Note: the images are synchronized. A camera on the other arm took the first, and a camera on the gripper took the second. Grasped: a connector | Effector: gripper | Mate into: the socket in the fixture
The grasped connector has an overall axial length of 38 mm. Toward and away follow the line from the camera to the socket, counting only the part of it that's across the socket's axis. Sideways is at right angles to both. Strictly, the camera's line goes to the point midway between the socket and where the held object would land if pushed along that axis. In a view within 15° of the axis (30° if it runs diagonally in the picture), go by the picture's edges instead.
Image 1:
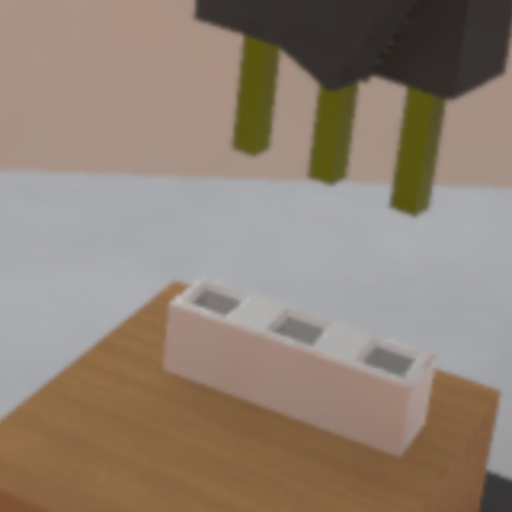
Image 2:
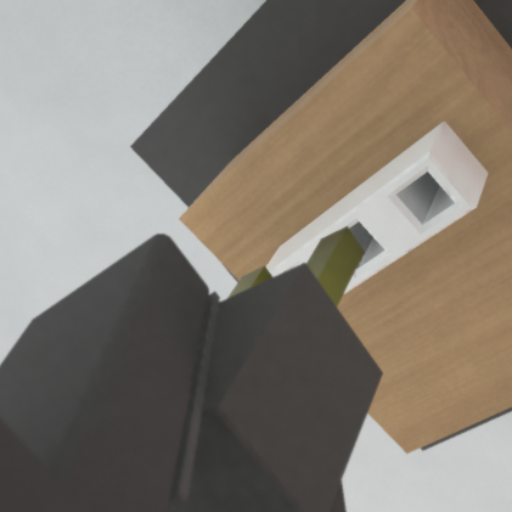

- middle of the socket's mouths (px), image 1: [300, 326]
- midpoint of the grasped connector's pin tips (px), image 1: [326, 177]
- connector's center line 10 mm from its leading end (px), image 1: [336, 105]
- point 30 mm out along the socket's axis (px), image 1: [328, 109]
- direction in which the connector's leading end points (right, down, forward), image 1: [-0.06, 0.93, 0.37]
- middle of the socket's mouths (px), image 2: [356, 248]
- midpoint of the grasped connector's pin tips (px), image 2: [262, 282]
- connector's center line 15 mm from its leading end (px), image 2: [212, 358]
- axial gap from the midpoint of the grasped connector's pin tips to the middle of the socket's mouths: 18 mm
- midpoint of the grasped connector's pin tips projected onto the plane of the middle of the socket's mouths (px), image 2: [308, 213]
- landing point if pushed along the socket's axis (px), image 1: [310, 298]
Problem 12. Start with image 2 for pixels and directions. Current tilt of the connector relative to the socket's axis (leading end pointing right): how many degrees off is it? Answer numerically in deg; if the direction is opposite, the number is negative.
0
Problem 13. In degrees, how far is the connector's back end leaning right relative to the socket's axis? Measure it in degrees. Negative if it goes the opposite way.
0
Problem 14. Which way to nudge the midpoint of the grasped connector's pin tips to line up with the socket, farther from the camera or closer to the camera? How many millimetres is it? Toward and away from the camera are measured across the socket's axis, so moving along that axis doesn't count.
farther, 1 mm
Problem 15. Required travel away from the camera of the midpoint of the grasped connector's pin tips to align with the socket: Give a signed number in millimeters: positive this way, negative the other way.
1
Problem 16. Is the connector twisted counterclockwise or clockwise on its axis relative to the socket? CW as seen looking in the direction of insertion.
clockwise
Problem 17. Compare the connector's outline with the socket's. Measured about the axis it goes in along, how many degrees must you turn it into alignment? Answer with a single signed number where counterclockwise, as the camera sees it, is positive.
+10 degrees
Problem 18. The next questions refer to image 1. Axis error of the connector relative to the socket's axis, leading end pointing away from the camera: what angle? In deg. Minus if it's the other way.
0
